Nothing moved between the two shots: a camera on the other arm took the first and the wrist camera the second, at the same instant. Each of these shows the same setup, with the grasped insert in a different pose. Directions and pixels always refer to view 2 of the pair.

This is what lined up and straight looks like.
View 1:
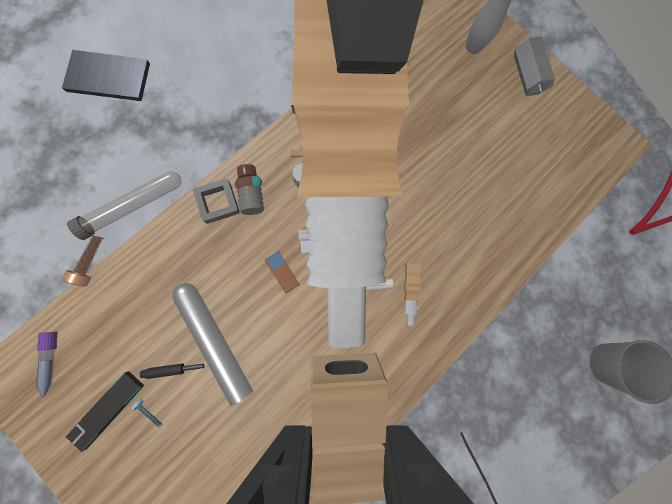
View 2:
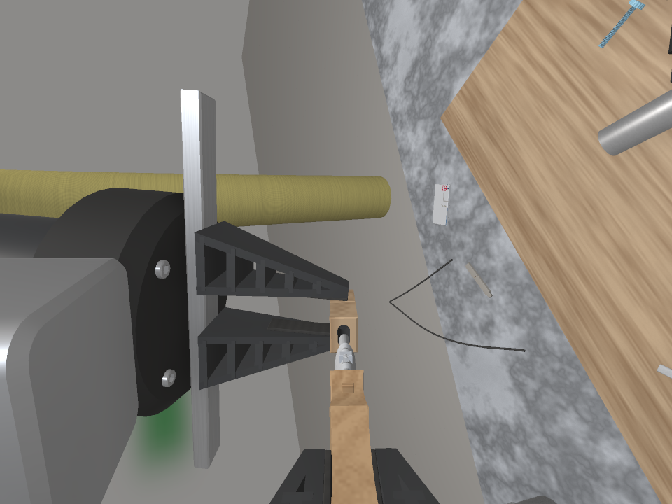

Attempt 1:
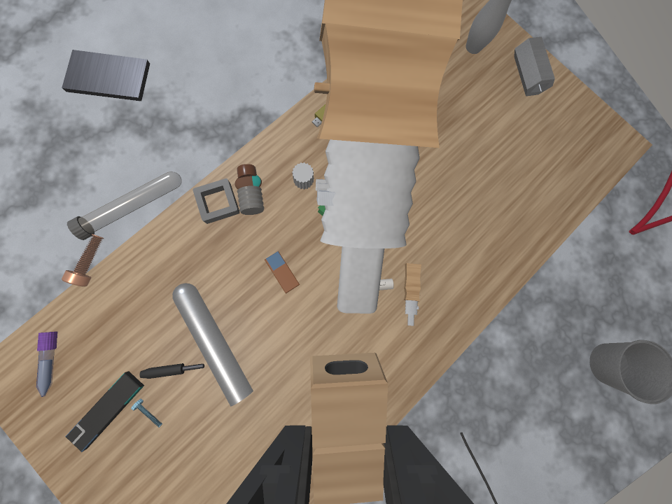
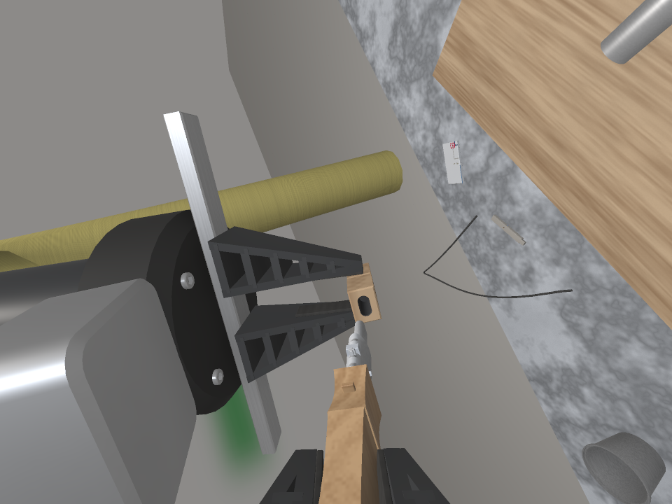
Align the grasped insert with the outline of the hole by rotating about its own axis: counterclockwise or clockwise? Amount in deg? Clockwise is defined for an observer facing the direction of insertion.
0.4° clockwise

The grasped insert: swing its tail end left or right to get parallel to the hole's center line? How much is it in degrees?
4.6° right
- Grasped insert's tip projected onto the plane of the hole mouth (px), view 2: [359, 311]
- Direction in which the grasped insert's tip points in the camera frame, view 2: [0.10, -0.36, 0.93]

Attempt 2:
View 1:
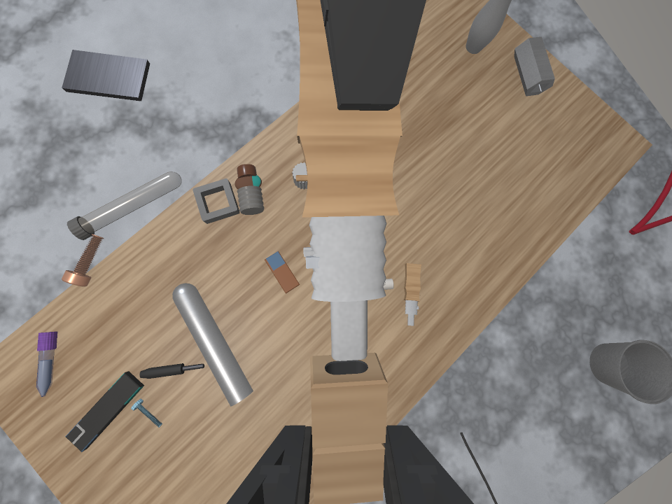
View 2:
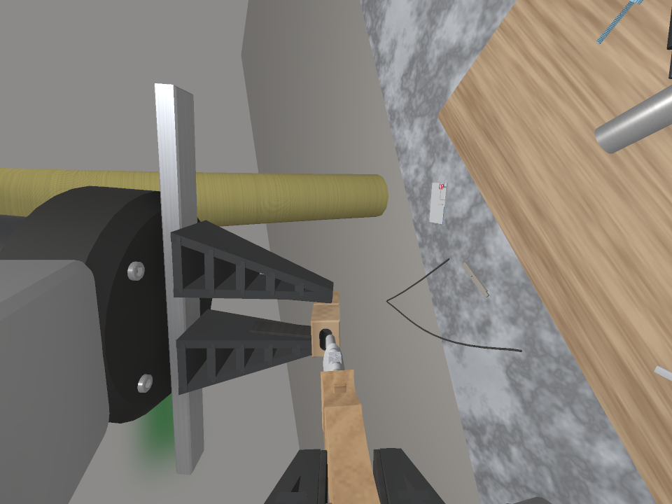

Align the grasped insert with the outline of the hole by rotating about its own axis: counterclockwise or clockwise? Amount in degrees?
0.0°

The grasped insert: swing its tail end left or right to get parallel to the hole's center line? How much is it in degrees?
4.7° left

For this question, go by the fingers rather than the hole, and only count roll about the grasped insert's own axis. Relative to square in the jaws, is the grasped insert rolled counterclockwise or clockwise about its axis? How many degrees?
0.0°
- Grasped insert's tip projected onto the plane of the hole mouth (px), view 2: [330, 341]
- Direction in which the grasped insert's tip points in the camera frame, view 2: [-0.08, -0.24, 0.97]

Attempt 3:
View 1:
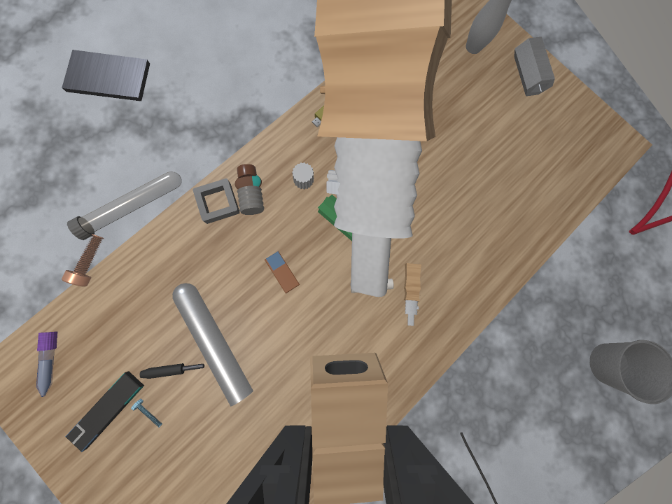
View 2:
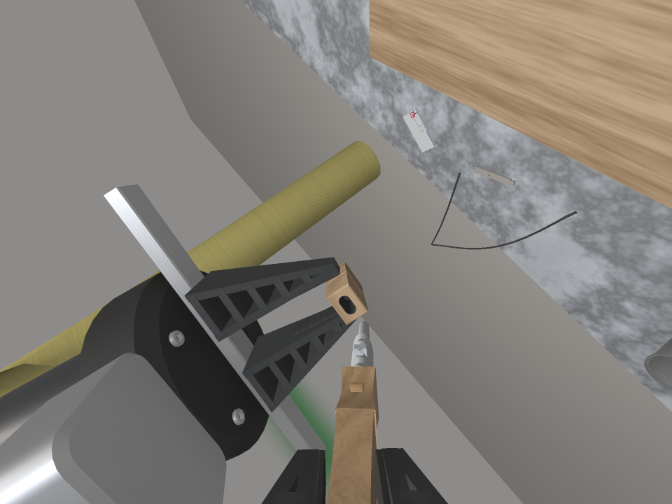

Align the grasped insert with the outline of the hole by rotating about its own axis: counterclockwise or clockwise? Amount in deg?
29.0° counterclockwise

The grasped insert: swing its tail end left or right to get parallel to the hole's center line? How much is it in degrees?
8.8° right
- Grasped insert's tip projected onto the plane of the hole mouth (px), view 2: [360, 310]
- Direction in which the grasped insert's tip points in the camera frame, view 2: [0.12, -0.35, 0.93]

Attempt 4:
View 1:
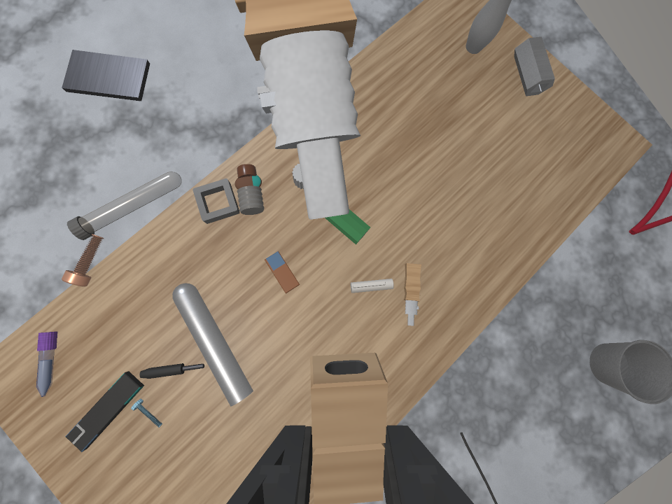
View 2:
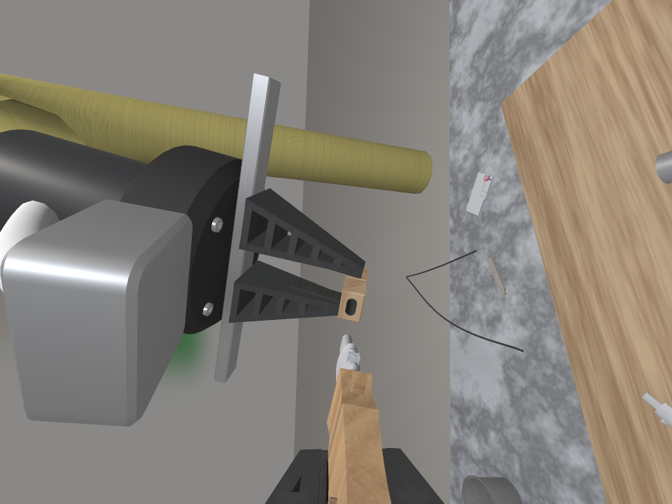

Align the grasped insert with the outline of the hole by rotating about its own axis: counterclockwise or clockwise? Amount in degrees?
2.8° counterclockwise

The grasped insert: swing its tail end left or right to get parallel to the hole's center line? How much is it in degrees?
6.9° left
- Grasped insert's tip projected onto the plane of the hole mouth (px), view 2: [353, 301]
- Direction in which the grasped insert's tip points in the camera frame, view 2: [0.00, -0.24, 0.97]

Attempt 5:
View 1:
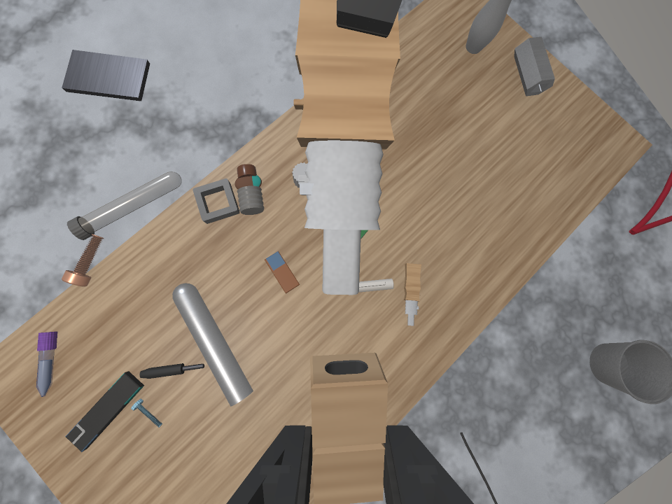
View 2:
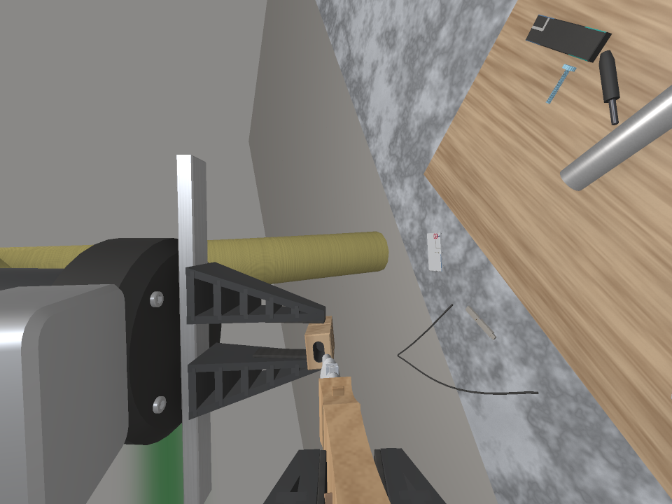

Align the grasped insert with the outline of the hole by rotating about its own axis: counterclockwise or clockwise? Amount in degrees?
4.3° counterclockwise

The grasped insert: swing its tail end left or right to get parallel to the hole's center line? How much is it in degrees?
7.2° left
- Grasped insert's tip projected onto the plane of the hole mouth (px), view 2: [328, 349]
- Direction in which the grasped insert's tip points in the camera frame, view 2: [-0.11, -0.08, 0.99]
